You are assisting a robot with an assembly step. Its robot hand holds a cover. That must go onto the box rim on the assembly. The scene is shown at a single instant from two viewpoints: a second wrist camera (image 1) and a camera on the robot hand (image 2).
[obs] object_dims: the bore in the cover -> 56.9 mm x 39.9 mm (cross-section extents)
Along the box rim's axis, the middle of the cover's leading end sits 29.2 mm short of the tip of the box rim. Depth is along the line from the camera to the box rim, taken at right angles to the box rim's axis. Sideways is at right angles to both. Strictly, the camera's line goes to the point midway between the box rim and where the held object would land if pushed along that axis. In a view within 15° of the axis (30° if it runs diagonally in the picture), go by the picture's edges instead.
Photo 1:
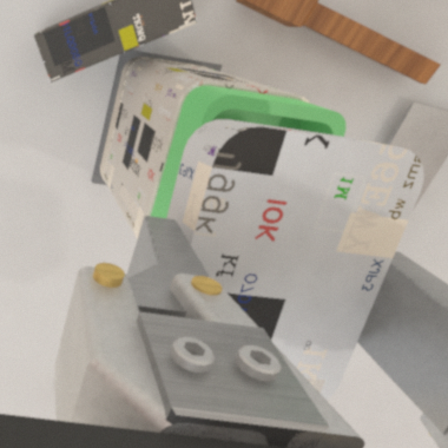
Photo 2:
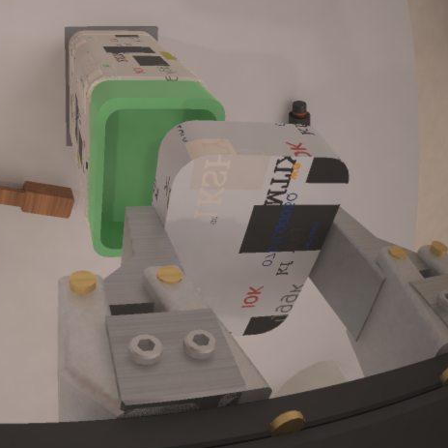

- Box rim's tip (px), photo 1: (246, 202)
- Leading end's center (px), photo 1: (246, 258)
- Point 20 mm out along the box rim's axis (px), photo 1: (282, 231)
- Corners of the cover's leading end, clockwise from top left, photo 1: (192, 114), (378, 141), (290, 375), (130, 360)
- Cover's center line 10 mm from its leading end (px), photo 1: (270, 275)
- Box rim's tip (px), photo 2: (157, 184)
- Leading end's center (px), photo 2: (226, 224)
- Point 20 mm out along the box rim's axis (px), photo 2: (173, 219)
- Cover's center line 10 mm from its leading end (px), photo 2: (237, 250)
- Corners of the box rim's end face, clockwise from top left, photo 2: (97, 97), (227, 99), (201, 253), (92, 257)
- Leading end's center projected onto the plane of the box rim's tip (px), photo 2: (194, 171)
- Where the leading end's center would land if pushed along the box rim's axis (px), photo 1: (201, 210)
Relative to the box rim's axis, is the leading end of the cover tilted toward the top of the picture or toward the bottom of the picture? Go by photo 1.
Down
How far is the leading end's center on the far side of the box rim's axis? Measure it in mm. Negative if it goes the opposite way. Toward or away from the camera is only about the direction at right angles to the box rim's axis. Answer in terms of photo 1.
-7.9
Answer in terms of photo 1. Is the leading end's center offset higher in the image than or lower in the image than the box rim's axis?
Lower
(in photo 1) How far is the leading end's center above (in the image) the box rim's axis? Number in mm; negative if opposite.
-9.9
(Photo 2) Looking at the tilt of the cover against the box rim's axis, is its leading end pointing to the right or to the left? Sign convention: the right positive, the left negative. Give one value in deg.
+5.2
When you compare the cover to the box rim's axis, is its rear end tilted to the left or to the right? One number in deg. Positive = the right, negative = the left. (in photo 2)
-5.2
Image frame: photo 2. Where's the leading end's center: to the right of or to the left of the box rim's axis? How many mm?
Right, 12.4 mm
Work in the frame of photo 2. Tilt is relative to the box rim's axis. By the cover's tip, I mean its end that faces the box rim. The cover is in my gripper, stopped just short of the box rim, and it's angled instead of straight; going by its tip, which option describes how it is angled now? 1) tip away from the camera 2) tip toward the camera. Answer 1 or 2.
2
